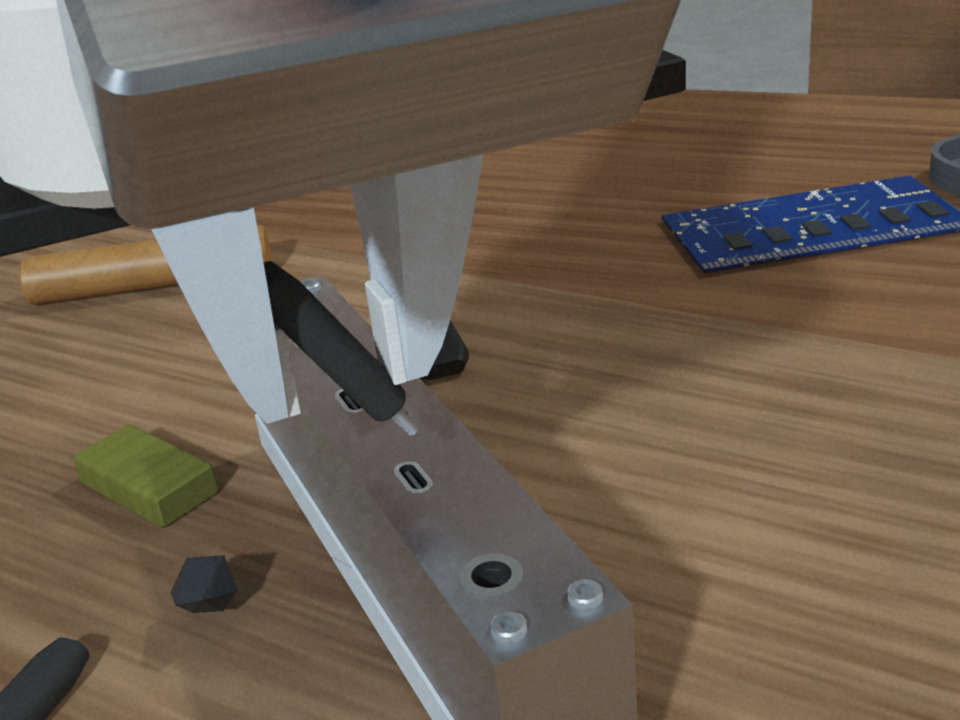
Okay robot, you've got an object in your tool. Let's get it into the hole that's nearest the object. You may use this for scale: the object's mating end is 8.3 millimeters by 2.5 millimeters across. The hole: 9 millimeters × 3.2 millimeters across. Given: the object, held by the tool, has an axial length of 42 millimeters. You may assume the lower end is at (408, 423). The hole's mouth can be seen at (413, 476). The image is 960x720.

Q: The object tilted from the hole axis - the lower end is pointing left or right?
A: Right
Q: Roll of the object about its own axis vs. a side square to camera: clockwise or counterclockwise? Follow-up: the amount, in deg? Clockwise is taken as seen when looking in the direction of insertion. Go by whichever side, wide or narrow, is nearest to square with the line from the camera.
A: Clockwise, 6°
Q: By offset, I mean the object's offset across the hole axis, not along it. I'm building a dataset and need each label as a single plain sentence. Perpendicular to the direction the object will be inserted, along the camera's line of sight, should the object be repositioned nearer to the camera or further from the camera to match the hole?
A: It should be repositioned nearer to the camera.
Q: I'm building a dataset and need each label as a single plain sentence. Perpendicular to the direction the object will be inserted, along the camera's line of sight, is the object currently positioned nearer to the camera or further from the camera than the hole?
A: It is positioned further from the camera.
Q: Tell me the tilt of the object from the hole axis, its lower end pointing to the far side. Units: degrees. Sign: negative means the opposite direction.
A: 9
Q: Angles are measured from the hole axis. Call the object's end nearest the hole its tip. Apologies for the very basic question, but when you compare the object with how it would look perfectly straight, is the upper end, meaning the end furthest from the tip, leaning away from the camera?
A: No
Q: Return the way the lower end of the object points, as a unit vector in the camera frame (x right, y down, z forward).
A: [0.54, 0.61, 0.58]
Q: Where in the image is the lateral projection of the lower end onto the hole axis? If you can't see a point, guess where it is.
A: (405, 426)
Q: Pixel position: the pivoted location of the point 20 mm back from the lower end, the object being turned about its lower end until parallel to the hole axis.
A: (394, 330)
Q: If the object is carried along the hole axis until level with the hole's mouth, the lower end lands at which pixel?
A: (416, 473)
